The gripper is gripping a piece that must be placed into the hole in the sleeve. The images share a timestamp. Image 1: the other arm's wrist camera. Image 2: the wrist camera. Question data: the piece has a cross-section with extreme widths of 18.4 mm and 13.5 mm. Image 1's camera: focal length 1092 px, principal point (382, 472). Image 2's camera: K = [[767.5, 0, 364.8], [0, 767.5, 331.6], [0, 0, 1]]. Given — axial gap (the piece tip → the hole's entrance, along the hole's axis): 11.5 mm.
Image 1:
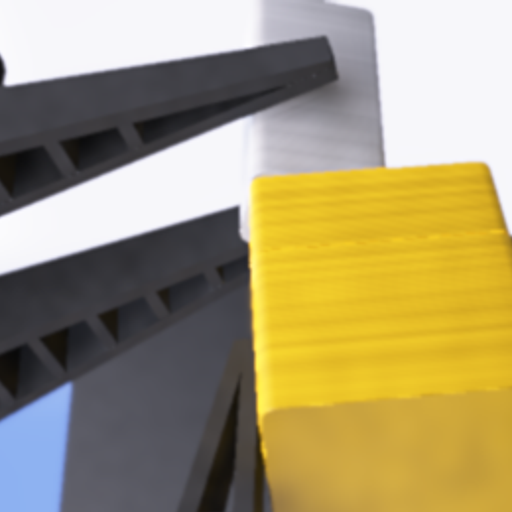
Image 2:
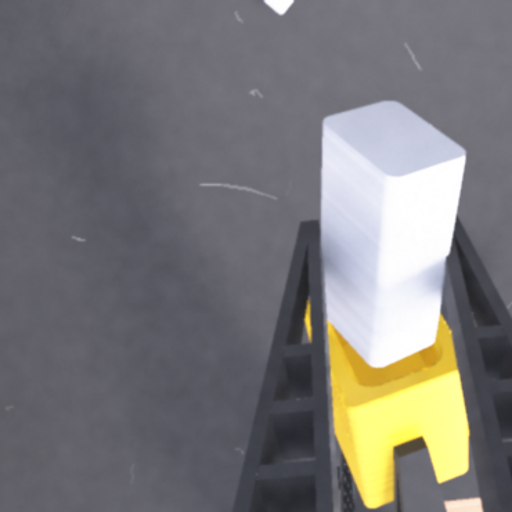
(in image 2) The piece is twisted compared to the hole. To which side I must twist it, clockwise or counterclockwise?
Clockwise
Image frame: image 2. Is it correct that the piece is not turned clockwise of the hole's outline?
Yes
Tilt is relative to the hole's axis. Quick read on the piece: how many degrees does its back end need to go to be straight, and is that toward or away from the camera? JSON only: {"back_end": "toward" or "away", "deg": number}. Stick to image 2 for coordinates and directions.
{"back_end": "toward", "deg": 6}
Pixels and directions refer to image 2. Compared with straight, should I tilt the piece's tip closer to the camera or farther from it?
Farther from the camera.
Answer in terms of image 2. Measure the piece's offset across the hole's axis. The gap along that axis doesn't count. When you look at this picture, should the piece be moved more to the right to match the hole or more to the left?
right
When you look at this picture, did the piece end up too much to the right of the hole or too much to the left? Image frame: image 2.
left
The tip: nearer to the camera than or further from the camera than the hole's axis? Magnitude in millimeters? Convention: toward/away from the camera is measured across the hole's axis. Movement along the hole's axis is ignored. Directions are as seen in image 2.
nearer, 7.3 mm
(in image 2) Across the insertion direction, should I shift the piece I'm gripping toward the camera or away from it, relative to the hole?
I should shift it away from the camera.
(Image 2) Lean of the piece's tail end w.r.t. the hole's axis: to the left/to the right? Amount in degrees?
right, 9°
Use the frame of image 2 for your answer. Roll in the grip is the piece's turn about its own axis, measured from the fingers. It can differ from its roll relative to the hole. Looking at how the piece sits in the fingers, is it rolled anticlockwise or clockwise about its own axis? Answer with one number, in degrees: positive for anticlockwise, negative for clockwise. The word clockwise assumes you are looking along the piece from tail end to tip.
30
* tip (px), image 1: (313, 215)
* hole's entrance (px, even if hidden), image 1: (372, 248)
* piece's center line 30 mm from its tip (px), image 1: (308, 63)
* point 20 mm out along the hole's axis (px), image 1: (357, 157)
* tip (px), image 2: (375, 322)
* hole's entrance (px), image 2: (381, 332)
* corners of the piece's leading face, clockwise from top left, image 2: (314, 305), (377, 280), (439, 340), (374, 370)
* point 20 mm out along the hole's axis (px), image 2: (373, 257)
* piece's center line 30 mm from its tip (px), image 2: (389, 172)
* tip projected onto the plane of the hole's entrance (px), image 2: (381, 363)
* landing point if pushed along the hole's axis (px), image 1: (319, 270)
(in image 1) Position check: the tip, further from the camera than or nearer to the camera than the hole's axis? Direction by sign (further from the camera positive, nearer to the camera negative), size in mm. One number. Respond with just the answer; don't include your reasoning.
2.4
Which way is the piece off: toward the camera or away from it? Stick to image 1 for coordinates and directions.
Away from the camera, 2.4 mm.
